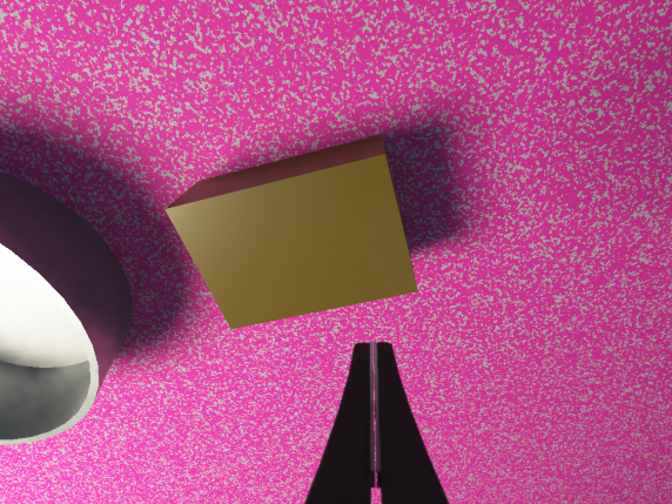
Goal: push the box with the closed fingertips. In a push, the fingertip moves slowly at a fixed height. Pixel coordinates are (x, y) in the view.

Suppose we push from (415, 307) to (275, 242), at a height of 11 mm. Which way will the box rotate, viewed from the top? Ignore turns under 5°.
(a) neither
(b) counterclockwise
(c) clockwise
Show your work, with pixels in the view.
In the view, it goes mostly left.
The center of mass is at (304, 234). Projected to the push's height, it's at (305, 229).
The push's line passes below the center of mass.
Pushing left, below the center of mass, turns it clockwise.
Answer: c
